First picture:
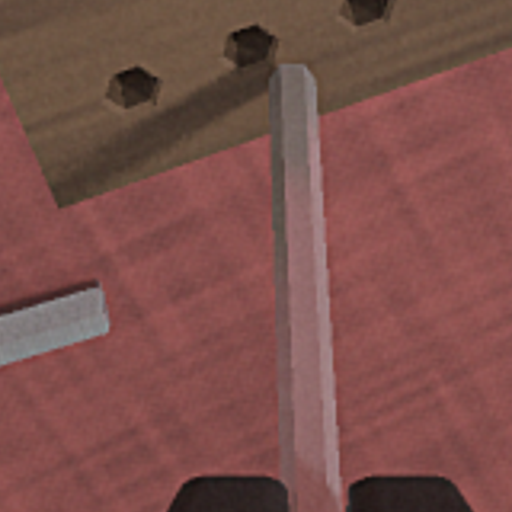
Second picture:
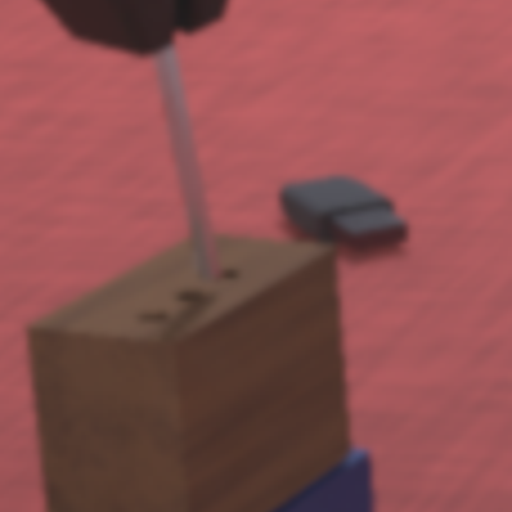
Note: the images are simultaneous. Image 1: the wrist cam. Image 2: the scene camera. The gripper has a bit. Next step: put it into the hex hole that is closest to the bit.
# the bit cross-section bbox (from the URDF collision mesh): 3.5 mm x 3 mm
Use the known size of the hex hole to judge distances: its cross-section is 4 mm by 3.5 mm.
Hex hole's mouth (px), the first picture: (249, 49)
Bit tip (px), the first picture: (291, 78)
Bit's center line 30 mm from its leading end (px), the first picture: (309, 456)
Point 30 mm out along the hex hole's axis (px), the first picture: (344, 392)
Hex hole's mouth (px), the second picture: (189, 295)
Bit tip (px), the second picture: (209, 276)
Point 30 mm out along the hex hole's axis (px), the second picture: (170, 87)
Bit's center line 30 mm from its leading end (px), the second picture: (169, 82)
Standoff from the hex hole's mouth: 2.2 mm
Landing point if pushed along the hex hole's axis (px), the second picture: (211, 290)
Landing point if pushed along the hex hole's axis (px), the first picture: (285, 58)
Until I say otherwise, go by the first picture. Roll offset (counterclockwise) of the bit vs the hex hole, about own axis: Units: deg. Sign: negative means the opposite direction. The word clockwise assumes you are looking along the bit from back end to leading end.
-16
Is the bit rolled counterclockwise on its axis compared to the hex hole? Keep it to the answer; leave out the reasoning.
No
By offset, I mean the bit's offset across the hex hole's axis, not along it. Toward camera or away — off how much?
1.8 mm away from the camera.
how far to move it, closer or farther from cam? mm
closer, 1.8 mm
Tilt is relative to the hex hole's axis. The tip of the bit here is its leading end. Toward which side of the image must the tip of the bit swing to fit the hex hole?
Left
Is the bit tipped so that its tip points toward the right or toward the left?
Its tip points toward the right.
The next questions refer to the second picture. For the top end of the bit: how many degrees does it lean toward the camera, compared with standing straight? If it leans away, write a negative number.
+9°
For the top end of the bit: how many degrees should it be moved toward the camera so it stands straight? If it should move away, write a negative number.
-9°
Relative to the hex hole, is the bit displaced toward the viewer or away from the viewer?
Away from the viewer
